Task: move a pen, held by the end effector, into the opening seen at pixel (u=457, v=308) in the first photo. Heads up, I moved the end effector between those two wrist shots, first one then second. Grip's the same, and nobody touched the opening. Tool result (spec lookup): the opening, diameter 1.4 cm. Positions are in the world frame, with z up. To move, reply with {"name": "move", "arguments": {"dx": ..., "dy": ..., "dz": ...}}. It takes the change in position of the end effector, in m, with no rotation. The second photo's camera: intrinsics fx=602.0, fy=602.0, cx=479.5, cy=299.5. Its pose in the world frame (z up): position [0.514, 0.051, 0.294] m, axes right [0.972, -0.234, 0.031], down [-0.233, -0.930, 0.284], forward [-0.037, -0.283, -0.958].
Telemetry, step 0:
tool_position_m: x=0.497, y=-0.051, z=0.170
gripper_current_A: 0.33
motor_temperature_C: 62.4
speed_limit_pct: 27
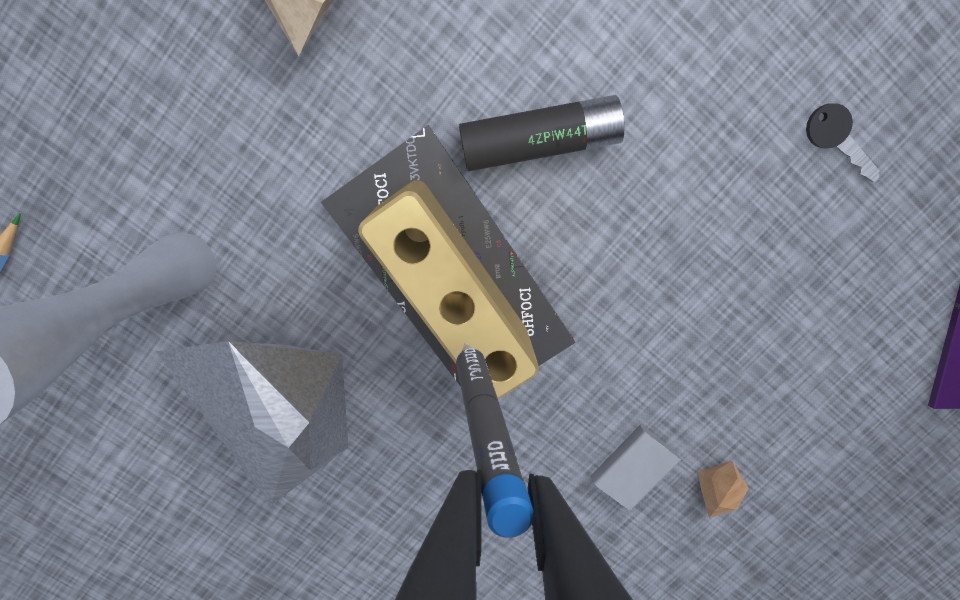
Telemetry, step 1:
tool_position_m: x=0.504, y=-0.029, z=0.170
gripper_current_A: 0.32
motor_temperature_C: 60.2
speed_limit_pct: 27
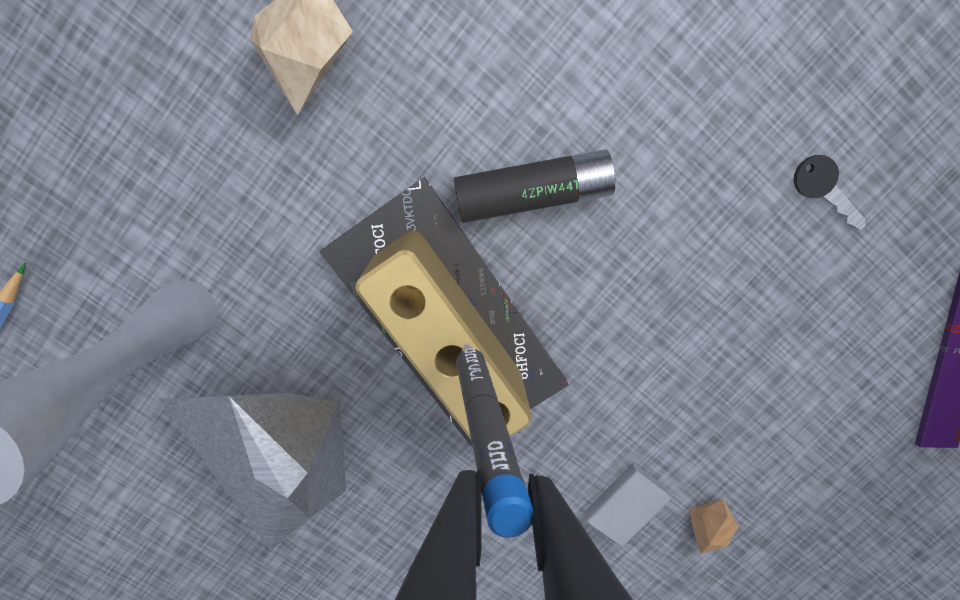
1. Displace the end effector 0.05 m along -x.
{"name": "move", "arguments": {"dx": -0.050, "dy": 0.000, "dz": 0.000}}
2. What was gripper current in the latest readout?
0.32 A
